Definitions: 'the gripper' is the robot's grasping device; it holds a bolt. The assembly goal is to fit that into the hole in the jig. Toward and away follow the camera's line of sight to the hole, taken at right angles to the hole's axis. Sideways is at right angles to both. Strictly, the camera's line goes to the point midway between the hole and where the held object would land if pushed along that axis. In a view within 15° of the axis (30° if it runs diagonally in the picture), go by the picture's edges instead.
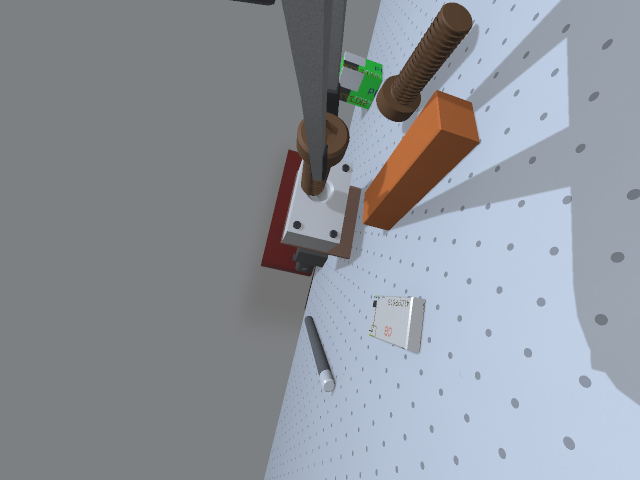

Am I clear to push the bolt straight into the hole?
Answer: No. Tilt the bolt's back end 6° to the right, pivoting on its tip. Move the bolt 5 mm to the right and 5 mm away from the viewer. Then push it straight in.
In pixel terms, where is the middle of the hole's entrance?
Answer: (319, 188)
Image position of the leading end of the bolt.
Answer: (312, 185)
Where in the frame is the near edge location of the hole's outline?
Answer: (314, 198)
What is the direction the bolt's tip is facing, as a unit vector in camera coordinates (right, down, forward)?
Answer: [-0.12, 0.23, 0.97]
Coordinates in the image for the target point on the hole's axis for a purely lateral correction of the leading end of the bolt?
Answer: (323, 182)
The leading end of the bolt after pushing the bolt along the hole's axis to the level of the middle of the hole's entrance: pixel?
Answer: (309, 191)
